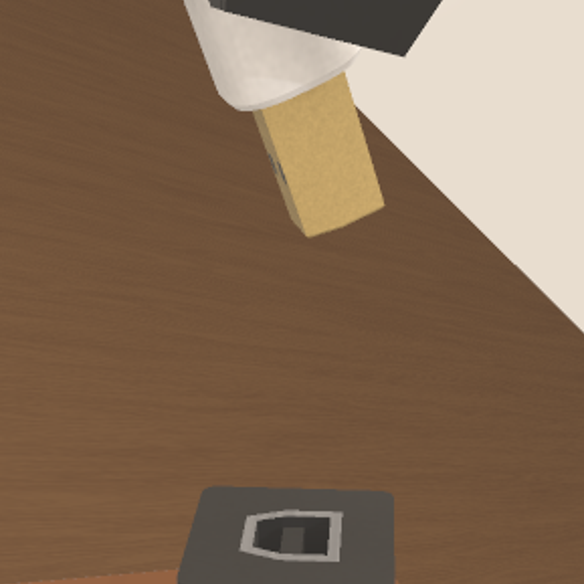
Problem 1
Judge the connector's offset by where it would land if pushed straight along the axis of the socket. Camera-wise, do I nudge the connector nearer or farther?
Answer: nearer

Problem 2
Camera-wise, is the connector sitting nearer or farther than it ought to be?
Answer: farther

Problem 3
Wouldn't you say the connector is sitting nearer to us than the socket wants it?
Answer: No

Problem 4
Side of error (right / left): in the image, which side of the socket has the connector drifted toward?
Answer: Right

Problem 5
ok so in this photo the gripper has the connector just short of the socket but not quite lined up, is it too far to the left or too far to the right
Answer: too far to the right

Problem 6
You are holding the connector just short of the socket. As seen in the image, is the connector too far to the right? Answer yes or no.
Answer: Yes

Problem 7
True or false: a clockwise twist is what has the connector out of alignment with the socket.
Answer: False

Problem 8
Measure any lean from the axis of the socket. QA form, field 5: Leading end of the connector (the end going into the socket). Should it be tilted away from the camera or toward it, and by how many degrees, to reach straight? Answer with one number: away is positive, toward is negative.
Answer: -8°

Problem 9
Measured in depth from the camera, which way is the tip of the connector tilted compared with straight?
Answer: Away from the camera

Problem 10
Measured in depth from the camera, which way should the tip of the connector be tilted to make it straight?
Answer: Toward the camera

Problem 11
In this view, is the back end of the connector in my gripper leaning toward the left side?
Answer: Yes

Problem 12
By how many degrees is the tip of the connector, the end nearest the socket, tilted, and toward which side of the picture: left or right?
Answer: 20° to the right
